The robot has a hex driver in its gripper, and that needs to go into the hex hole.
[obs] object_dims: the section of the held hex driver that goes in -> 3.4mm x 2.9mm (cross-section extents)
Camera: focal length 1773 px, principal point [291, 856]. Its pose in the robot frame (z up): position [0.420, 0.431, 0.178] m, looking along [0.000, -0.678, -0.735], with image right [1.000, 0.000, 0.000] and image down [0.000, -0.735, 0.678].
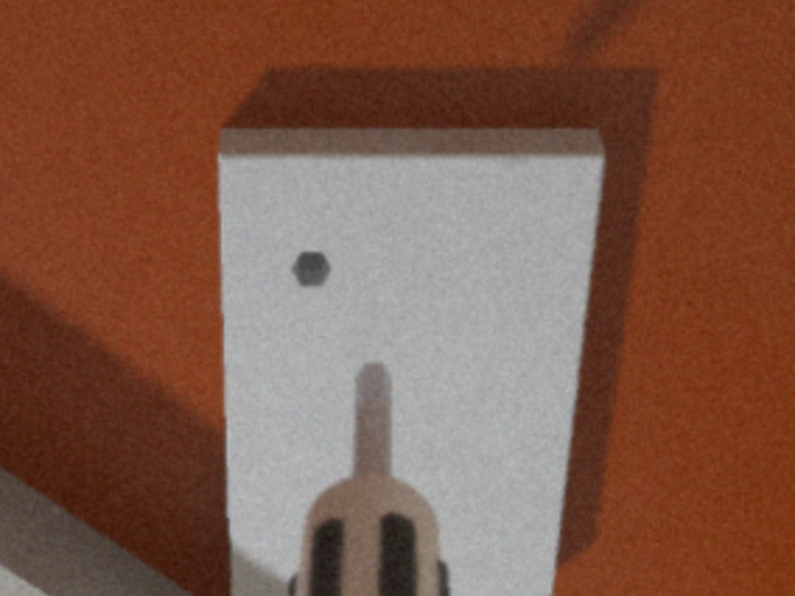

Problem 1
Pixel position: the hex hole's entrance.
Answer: [311, 269]

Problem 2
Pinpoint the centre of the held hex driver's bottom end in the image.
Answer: [373, 376]

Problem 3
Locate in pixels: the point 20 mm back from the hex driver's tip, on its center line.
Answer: [371, 466]

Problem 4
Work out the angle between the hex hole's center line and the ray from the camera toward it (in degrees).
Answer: 24°

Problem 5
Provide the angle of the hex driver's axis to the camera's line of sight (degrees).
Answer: 22°

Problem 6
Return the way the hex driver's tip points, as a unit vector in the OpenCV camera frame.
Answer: [0.05, -0.60, 0.80]

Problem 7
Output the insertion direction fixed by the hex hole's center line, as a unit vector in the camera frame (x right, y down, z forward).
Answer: [0.00, -0.68, 0.73]

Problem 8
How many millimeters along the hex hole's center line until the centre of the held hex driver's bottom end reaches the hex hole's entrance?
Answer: 16.9 mm

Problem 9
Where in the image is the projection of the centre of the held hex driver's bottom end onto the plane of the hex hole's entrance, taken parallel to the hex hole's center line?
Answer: [368, 297]

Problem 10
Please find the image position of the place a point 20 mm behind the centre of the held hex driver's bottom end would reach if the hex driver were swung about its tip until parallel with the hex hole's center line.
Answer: [381, 487]

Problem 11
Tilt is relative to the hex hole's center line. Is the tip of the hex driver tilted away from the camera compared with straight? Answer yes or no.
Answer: yes

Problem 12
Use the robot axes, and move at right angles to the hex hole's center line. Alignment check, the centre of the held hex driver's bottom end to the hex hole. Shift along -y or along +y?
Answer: +y

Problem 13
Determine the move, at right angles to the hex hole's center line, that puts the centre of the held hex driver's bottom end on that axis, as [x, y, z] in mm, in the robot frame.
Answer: [-5.8, 3.0, 0.0]

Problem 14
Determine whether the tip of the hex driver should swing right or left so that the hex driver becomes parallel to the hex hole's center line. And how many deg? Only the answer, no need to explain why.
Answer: Left, 2°

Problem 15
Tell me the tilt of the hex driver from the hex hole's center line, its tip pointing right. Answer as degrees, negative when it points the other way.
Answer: 2

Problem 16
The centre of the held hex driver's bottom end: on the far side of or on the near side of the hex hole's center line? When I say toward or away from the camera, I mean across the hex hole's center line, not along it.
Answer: Far side

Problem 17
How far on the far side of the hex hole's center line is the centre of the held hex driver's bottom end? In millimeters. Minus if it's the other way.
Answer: 3.3

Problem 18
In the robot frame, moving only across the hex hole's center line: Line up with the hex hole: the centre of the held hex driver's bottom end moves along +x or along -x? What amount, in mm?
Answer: -x, 5.8 mm

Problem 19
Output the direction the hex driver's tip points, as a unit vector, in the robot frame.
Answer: [0.05, -0.10, -0.99]

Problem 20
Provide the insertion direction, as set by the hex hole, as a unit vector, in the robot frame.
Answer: [0.00, 0.00, -1.00]

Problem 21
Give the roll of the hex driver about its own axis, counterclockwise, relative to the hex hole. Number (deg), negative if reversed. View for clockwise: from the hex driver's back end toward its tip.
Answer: 0
